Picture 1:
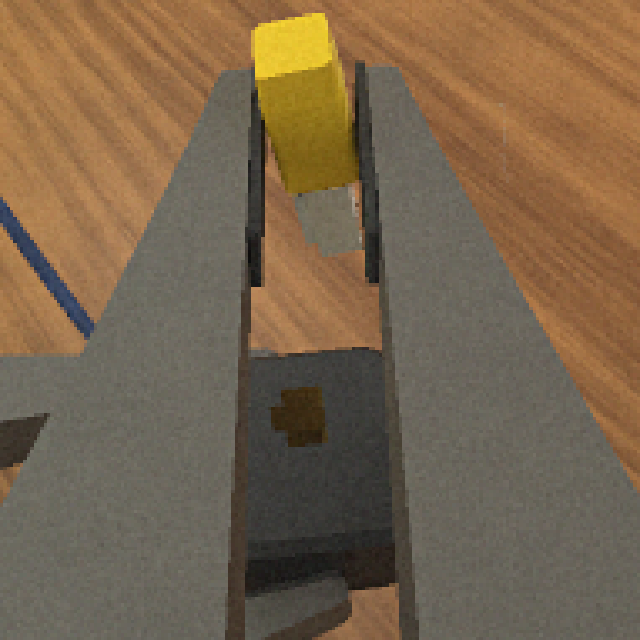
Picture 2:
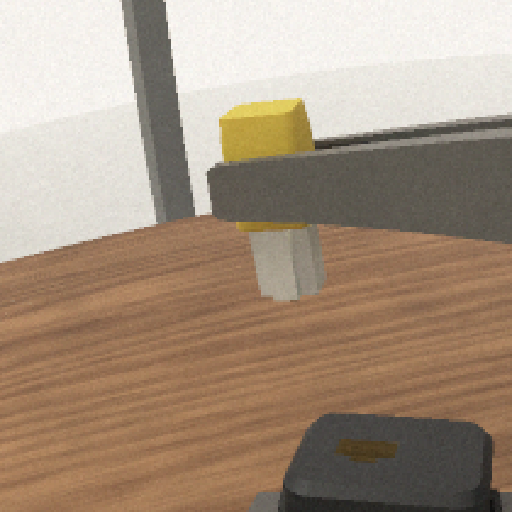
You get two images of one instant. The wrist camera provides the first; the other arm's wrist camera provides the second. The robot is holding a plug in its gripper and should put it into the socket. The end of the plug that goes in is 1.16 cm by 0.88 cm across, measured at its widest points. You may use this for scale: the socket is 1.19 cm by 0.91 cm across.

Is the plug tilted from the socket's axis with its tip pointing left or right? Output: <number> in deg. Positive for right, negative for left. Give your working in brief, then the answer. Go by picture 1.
Tip at [339, 228]
30 mm back along its center line: [301, 83]
If it were straight, that would be at [341, 90]
The difference has a component of 39.8 px left
At about 7.02 px/mm, that's 39.8 / 7.02 = 5.7 mm
Its back end leans asin(5.7 / 30) = 11° that way, so its tip points right
Answer: 11
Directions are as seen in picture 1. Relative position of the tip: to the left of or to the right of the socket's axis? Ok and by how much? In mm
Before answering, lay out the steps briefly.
Tip at [339, 228], socket at [304, 415]
Gap along the axis ≈ 30.4 mm
Pushed straight in, it lands at [338, 338]
Its miss has a component of 33.8 px right
Scale that way ≈ 5.71 px/mm
Offset = 33.8 / 5.71 = 5.9 mm
Answer: 5.9 mm right
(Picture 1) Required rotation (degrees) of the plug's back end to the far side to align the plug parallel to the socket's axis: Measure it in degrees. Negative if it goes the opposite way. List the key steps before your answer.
If it were straight, the plug would be seen about 41° from end-on
It's seen about 46° from end-on
Its back end leans 46 - 41 = 5° to the far side, so its tip points to the near side
Answer: -5
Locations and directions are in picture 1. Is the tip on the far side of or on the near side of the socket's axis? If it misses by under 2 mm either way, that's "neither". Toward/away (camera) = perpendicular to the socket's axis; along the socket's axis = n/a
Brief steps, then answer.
Picture 1: tip at [339, 228], socket at [304, 415]
Picture 2: tip at [294, 288], socket at [366, 448]
Let g be the gap along the axis, d the offset away from picture 1's camera, and s the offset to the right in picture 1
s ≈ 5.9 mm
In picture 1 it looks 29.8 mm out along the axis: 0.52 g + 0.85 d - 0.02 s = 29.8
In picture 2 it looks 31.6 mm out along the axis: 0.88 g + 0.13 d + 0.45 s = 31.6
Solving: g = 30.4 mm, d = 16.6 mm
Answer: Far side
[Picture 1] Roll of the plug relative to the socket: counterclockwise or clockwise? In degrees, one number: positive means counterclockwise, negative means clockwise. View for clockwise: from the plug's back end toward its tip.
-3
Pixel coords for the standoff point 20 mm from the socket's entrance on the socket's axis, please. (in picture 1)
[302, 350]
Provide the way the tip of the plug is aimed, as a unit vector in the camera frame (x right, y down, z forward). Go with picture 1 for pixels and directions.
[0.21, 0.77, 0.60]
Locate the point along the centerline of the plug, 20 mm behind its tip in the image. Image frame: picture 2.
[276, 194]
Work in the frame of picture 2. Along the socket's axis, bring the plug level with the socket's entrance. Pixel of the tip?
[299, 426]
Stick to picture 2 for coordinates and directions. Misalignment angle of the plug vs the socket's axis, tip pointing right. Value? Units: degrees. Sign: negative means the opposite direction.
7
